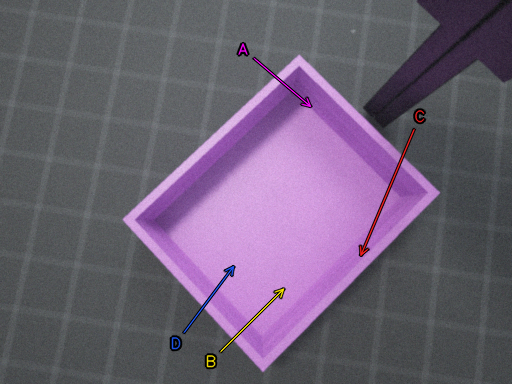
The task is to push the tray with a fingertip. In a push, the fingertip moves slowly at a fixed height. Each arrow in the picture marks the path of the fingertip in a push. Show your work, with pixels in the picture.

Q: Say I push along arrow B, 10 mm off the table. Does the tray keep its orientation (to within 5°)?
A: Center of mass: (278, 207)
Path: (220, 351) to (283, 289)
Looking along the push, its line passes 34 mm right of the center of mass.
Pushing on the right turns it counterclockwise.
Answer: No
